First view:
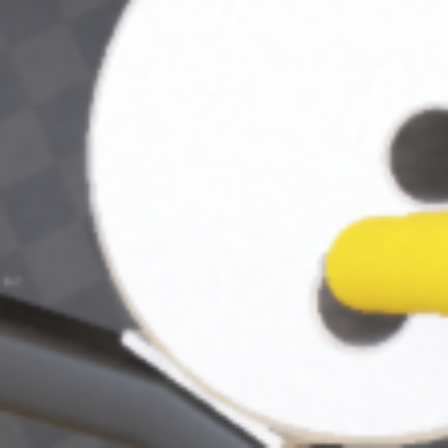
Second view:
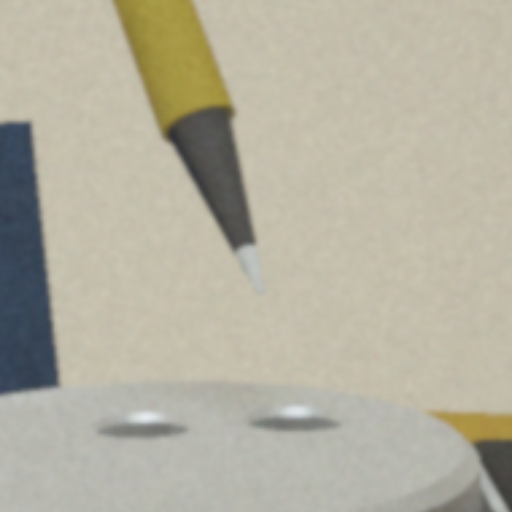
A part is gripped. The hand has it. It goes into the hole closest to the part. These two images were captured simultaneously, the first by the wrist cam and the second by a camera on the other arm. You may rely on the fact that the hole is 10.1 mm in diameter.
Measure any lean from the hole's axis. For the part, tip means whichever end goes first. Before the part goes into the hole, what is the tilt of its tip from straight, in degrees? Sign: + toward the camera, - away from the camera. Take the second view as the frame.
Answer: +21°

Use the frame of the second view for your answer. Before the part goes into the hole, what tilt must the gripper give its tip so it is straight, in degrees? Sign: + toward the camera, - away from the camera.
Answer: -21°

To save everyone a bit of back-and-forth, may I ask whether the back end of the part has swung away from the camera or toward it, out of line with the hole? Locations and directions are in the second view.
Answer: Away

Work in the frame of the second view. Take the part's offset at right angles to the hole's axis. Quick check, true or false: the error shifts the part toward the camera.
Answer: True

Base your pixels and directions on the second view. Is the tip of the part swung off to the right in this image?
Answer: Yes.

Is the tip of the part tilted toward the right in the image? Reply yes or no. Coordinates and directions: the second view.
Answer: yes

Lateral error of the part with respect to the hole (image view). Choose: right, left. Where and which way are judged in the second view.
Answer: Left
